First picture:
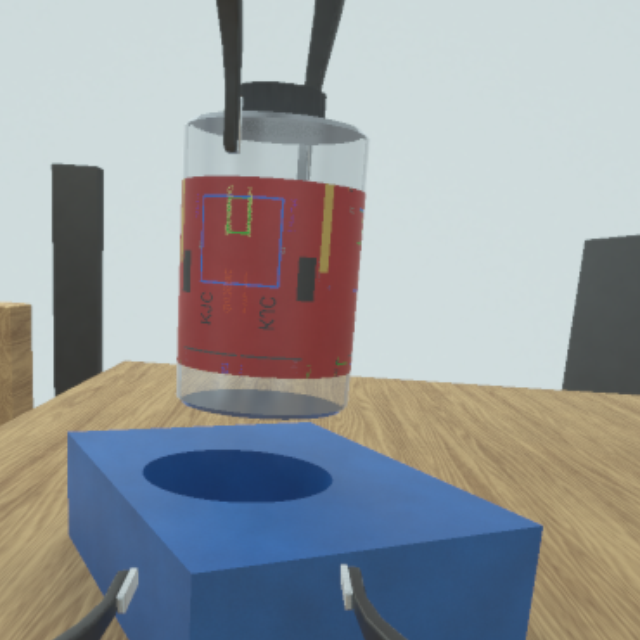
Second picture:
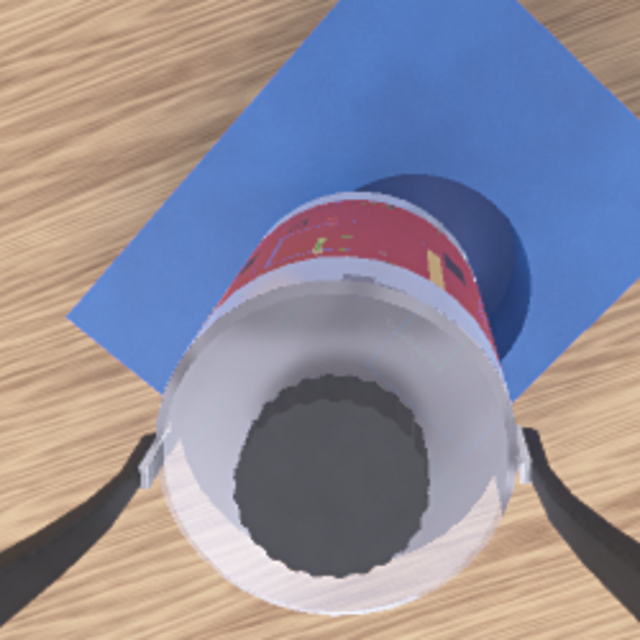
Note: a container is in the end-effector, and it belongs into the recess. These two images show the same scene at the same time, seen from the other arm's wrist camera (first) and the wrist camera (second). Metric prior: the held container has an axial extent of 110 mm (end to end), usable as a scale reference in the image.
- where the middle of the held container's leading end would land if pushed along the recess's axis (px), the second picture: [363, 284]

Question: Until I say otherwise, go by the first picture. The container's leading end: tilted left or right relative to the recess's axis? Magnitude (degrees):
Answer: 0°
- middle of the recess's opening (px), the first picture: [238, 473]
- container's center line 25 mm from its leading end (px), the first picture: [265, 338]
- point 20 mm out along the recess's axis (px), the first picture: [241, 421]
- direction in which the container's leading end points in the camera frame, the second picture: [-0.01, -0.25, 0.97]
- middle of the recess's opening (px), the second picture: [414, 289]
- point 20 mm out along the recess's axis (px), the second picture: [415, 308]

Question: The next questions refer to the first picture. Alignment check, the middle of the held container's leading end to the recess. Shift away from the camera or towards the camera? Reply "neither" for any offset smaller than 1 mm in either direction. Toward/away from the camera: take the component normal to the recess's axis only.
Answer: towards

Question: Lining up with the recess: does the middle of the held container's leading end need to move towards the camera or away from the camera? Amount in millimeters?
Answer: 13.8 mm towards
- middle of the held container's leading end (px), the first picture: [262, 403]

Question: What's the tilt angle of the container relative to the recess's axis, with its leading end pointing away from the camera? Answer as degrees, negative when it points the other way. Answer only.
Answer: 0
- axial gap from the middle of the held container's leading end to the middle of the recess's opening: 24.7 mm
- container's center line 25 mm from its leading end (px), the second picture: [355, 334]
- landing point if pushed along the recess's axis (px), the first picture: [258, 464]
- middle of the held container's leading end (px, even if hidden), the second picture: [360, 307]
